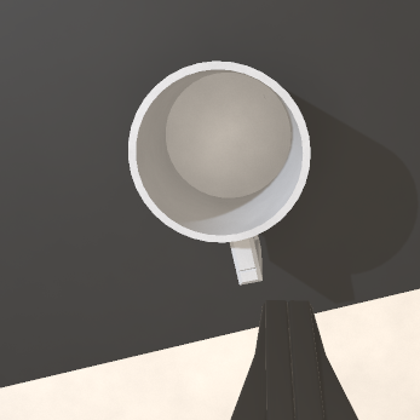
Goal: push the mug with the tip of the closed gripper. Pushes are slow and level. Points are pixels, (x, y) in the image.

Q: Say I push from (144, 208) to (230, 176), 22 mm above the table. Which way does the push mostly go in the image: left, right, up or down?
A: right

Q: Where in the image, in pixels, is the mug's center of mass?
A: (227, 153)

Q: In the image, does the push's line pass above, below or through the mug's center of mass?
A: Below it

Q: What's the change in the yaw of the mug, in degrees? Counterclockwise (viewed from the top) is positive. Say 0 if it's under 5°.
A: 16
